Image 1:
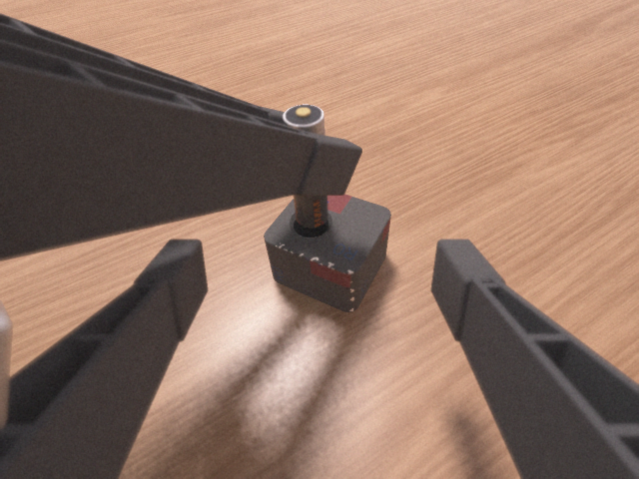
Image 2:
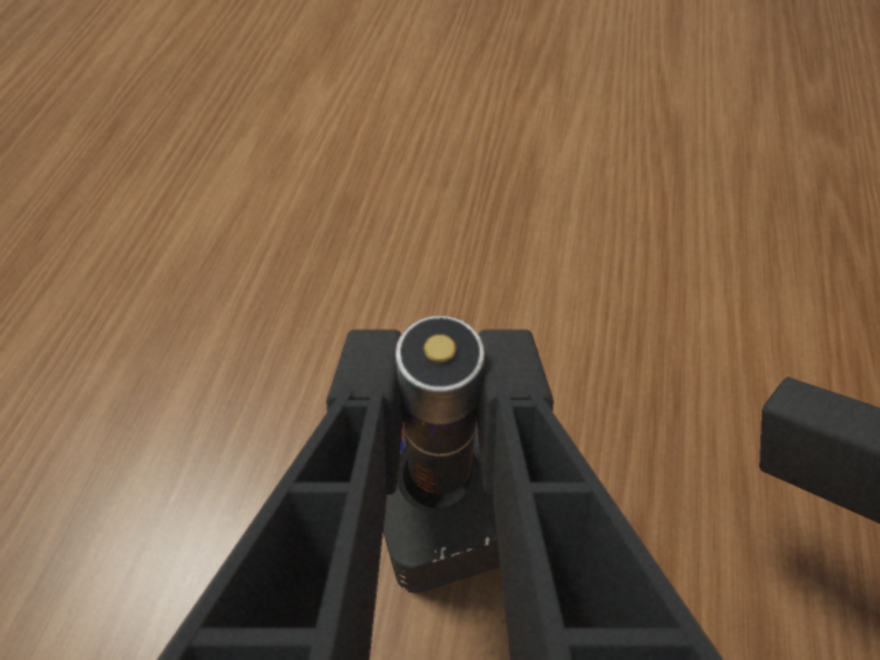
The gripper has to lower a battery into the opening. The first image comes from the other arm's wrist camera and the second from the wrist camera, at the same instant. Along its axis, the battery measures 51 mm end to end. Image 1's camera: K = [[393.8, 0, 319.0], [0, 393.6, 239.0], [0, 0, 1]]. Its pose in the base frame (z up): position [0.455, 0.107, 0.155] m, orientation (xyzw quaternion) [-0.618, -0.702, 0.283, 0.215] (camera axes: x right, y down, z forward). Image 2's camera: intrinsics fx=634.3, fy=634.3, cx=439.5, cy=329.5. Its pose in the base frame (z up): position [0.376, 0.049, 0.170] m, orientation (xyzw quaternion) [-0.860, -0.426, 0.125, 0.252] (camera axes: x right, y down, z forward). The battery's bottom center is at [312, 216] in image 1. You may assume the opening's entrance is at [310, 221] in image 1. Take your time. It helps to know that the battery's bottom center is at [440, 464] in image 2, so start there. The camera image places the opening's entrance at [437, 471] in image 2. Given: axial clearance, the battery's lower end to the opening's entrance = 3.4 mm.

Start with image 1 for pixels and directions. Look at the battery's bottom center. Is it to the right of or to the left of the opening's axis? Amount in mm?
1 mm right
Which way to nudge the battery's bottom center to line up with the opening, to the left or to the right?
Left
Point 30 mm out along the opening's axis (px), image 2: [436, 416]
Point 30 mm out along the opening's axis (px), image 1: [305, 168]
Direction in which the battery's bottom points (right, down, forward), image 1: [0.05, 0.66, 0.75]
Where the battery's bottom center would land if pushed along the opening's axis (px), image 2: [440, 469]
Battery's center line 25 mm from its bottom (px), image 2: [440, 417]
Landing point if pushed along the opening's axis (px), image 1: [312, 222]
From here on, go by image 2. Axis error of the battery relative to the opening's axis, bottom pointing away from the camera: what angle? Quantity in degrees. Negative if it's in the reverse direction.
0
